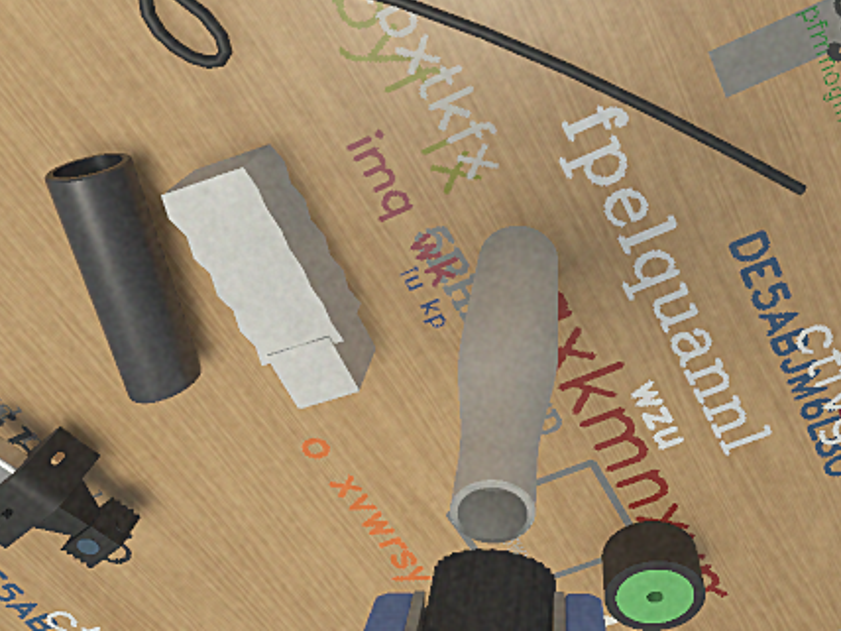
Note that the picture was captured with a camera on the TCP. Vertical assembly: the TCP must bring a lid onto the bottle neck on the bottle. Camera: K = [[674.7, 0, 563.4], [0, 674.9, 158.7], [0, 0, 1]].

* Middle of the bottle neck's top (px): (492, 513)
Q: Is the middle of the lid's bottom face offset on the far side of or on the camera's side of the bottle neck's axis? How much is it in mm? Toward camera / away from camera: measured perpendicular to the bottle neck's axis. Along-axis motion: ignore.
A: 12 mm to the far side
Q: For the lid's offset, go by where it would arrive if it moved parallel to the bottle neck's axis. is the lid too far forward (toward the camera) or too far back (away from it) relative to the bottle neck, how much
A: too far back, 12 mm
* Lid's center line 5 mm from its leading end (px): (491, 605)
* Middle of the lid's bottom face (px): (495, 576)
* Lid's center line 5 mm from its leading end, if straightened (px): (493, 601)
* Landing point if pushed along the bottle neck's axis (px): (496, 558)
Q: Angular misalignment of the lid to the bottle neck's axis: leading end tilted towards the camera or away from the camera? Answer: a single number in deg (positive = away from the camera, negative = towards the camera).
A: -15
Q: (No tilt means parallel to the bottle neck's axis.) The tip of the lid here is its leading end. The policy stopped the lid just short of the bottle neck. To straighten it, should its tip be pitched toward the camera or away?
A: Its tip should be pitched away from the camera.
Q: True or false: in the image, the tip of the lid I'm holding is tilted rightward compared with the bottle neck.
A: True
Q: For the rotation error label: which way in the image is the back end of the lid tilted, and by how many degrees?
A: Left, 2°
